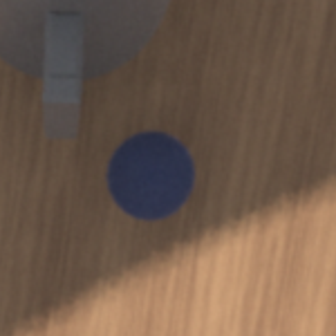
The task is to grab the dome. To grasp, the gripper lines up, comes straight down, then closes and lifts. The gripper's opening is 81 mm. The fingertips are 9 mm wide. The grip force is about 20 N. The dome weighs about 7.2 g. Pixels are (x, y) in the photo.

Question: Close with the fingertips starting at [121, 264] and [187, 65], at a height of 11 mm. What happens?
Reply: It slips out of the fingers as they lift.
